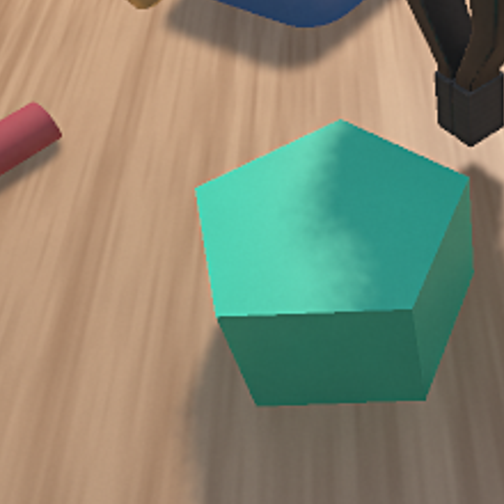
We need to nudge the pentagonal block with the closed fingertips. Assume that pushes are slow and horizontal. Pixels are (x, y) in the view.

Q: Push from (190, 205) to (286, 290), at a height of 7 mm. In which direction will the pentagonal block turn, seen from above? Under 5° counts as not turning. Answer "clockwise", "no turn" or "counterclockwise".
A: counterclockwise
